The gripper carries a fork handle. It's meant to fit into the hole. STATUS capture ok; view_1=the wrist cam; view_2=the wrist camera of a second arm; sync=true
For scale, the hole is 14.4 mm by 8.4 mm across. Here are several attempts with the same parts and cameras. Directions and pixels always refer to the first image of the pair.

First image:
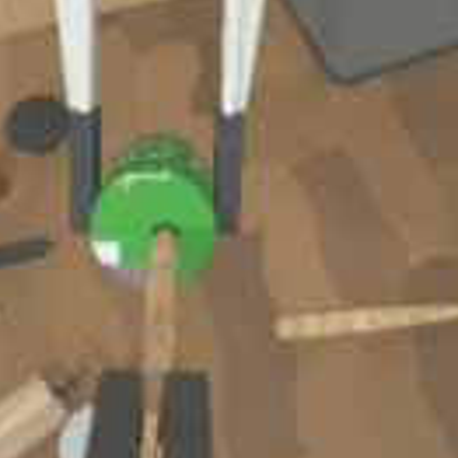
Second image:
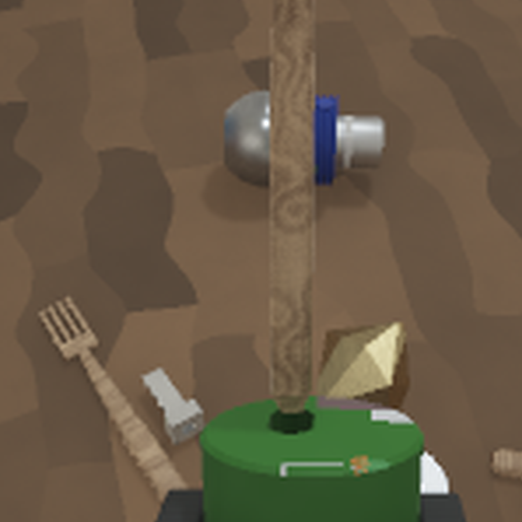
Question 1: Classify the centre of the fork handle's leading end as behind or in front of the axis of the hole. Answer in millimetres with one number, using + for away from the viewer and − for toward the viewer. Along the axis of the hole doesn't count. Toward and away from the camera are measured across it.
0.0

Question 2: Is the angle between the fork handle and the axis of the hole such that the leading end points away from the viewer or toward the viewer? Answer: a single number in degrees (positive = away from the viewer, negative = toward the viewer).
0

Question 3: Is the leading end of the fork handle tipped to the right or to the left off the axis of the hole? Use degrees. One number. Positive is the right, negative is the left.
0

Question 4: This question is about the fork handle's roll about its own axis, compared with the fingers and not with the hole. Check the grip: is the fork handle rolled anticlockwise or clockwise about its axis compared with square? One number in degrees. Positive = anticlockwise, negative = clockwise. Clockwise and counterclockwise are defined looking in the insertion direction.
0

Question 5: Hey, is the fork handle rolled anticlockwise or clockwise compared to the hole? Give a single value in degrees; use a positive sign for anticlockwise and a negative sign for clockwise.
0

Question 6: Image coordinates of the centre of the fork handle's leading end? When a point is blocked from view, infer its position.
(164, 245)

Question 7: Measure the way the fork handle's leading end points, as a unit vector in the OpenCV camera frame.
[-0.01, -0.44, 0.90]

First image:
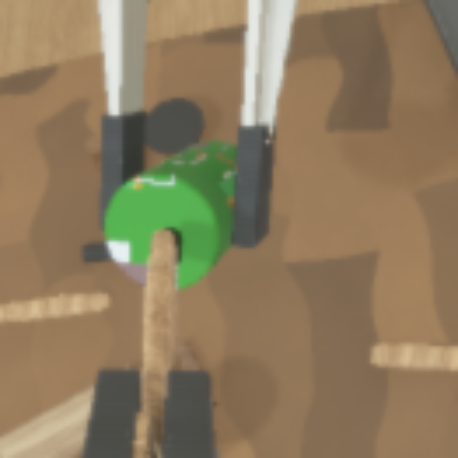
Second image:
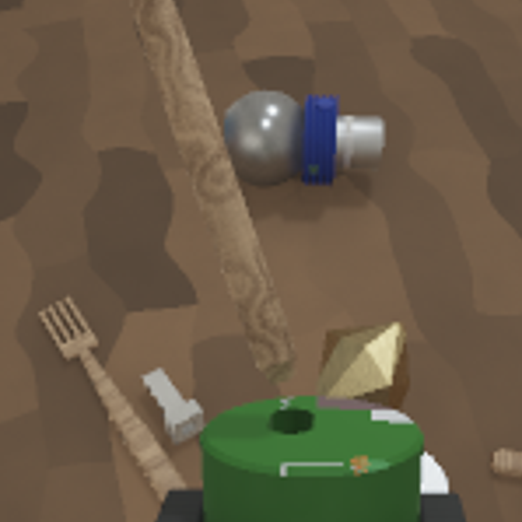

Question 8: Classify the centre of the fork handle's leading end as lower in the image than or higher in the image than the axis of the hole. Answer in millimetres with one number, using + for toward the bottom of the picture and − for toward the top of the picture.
-3.8

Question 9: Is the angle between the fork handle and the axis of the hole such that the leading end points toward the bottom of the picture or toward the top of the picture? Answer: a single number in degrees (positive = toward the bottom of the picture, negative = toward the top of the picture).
-1

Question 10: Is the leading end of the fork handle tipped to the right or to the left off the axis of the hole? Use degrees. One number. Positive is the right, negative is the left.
-19

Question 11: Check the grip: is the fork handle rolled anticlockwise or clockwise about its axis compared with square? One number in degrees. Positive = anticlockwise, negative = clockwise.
9

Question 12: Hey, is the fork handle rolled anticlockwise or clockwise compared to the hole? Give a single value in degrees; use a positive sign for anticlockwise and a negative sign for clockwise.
9

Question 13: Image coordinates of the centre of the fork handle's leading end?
(164, 245)

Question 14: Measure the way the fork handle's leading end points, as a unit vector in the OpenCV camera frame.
[-0.01, -0.44, 0.90]
